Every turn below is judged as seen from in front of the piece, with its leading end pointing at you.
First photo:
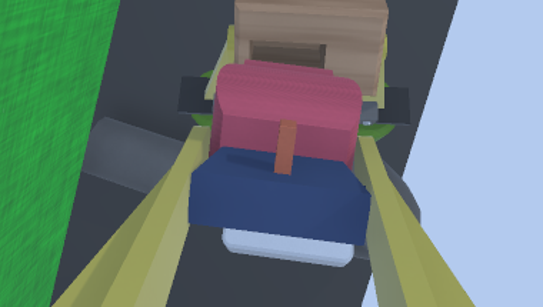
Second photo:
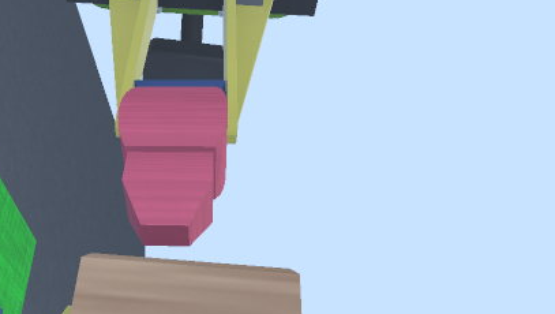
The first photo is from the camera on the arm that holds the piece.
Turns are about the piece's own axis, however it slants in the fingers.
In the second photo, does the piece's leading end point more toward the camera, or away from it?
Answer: Toward
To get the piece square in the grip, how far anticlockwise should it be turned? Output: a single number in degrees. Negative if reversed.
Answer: -4
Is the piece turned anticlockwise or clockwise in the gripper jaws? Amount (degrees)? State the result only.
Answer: 4° anticlockwise
